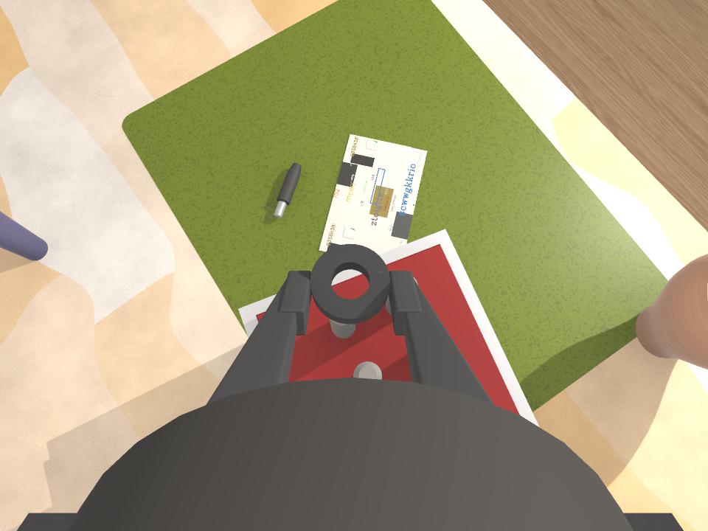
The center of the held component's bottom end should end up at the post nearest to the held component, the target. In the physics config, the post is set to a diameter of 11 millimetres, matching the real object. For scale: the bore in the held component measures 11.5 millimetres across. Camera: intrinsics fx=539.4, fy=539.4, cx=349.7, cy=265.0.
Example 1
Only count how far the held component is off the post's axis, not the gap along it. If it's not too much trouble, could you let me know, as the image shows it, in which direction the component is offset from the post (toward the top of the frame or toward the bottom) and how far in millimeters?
Toward the bottom of the frame, 2.5 mm
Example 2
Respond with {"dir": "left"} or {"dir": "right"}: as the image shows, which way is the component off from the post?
{"dir": "right"}
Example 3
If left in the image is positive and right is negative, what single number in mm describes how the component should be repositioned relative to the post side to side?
+3.6 mm
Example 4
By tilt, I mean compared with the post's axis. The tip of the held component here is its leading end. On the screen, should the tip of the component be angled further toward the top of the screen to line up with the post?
Yes
